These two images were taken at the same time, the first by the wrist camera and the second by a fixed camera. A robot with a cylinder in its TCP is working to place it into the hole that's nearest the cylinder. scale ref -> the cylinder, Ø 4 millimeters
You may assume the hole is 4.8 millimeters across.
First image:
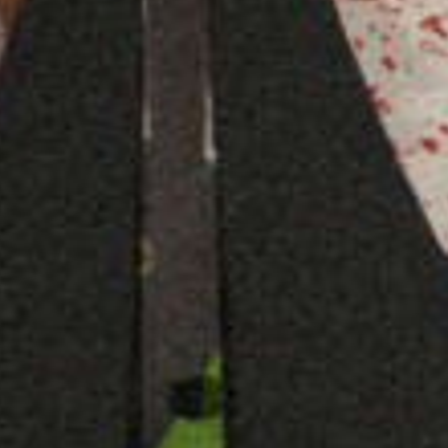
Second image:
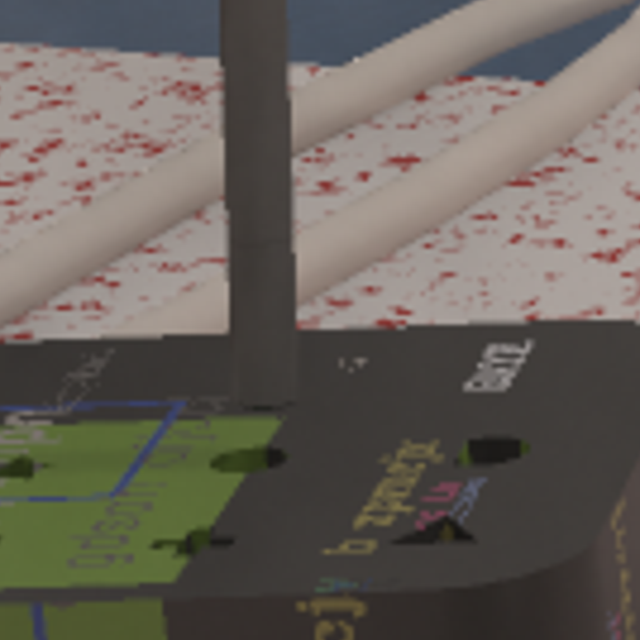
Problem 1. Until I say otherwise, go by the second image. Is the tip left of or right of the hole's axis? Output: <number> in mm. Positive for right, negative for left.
1
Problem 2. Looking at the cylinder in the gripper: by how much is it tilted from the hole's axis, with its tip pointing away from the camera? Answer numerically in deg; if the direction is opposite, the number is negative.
1
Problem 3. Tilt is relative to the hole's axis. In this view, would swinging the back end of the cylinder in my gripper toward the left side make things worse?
No
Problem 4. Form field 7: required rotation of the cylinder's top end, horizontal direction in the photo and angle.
Left, 4°
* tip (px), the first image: (181, 362)
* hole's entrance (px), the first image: (196, 396)
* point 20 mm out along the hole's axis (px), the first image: (214, 205)
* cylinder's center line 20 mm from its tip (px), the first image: (178, 159)
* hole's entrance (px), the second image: (249, 460)
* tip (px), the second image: (265, 400)
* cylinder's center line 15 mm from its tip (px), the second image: (258, 163)
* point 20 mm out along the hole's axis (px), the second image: (212, 144)
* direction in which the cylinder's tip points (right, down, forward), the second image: [-0.01, 0.95, 0.30]
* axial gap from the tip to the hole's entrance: 4 mm
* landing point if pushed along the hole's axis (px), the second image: (272, 456)
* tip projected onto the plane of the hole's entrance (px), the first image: (178, 394)
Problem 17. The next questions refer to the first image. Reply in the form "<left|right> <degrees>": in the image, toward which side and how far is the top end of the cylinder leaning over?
left 4
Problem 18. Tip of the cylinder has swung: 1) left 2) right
2
